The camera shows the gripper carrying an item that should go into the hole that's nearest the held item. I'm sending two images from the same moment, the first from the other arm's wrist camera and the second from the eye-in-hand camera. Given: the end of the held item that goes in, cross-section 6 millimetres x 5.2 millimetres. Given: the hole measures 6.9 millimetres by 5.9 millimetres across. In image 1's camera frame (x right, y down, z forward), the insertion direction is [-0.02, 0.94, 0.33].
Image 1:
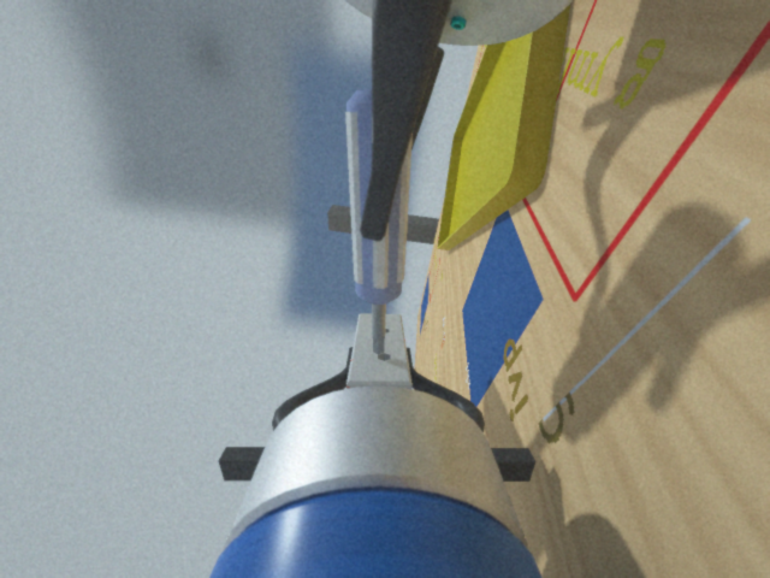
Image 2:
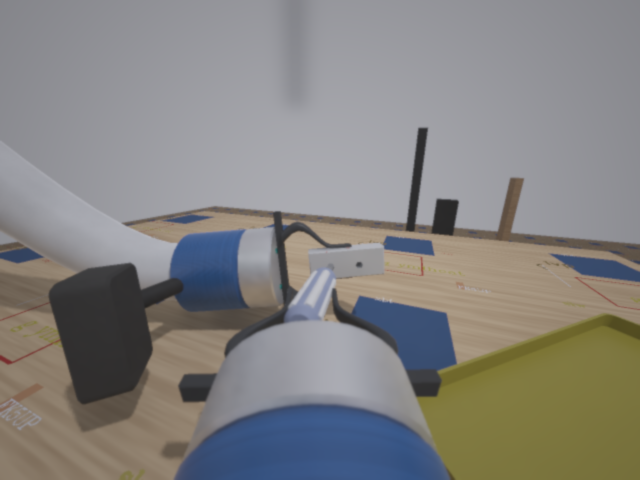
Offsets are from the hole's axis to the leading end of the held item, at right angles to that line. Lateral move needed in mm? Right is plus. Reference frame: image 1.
2.5 mm
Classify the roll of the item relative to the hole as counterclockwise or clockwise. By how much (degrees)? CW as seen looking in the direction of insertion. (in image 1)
Unclear from this view: probably between 32° clockwise and 4° counterclockwise. A closer look or another angle would help.
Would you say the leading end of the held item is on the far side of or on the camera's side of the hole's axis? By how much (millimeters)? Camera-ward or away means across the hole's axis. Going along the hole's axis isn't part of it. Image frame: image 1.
0.2 mm to the far side
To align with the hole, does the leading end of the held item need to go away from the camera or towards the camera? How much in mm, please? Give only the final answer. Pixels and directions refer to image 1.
0.2 mm towards
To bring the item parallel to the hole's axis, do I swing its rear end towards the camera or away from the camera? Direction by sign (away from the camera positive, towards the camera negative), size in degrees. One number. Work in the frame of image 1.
+13
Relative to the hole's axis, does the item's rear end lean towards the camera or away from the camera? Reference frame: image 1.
Towards
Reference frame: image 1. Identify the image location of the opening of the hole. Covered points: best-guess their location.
[384, 356]
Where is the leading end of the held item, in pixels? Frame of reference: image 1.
[378, 350]
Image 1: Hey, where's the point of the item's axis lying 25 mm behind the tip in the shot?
[378, 306]
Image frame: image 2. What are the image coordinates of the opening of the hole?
[330, 267]
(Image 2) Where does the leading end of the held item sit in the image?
[330, 266]
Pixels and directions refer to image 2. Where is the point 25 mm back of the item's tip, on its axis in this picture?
[325, 275]
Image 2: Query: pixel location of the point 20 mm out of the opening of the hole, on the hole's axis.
[332, 274]
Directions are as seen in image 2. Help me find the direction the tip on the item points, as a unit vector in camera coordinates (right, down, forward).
[0.20, -0.19, 0.96]
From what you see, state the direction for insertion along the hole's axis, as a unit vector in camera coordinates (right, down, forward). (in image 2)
[-0.03, -0.19, 0.98]
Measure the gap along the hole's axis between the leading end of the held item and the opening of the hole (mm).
3.3
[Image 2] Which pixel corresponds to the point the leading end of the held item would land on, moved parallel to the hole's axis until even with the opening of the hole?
[330, 264]
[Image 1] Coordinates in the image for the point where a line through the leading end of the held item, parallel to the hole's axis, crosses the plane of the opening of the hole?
[378, 356]
